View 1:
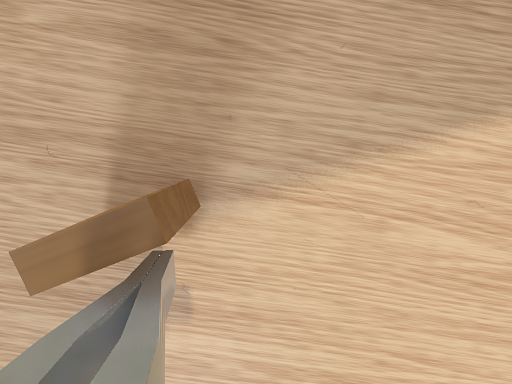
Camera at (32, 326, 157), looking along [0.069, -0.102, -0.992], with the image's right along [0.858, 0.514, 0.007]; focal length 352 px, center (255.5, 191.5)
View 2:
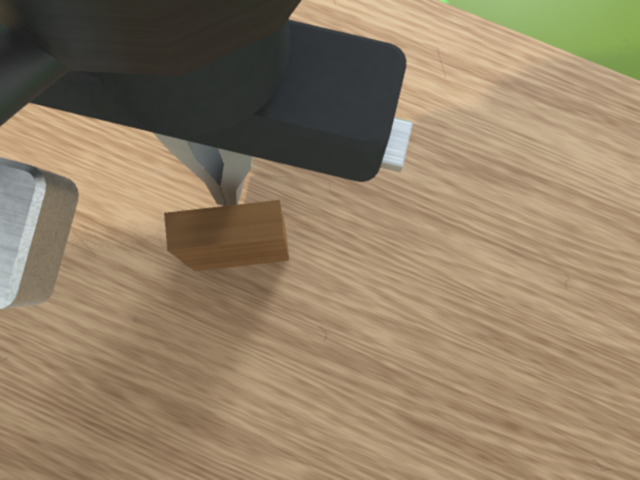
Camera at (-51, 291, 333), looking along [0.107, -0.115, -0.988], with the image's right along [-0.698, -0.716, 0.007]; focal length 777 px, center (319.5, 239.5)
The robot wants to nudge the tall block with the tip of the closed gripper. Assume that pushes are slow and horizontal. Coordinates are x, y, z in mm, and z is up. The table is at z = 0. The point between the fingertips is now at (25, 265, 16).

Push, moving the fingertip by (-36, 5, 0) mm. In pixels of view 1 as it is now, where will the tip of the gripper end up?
(93, 216)

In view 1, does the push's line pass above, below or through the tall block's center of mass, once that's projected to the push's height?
Below it

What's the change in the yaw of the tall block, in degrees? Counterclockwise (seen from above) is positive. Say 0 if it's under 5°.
-42

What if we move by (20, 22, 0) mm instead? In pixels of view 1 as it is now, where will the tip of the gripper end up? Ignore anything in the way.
(232, 249)

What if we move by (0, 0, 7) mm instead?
(160, 274)

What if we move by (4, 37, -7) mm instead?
(220, 195)

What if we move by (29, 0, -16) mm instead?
(227, 288)
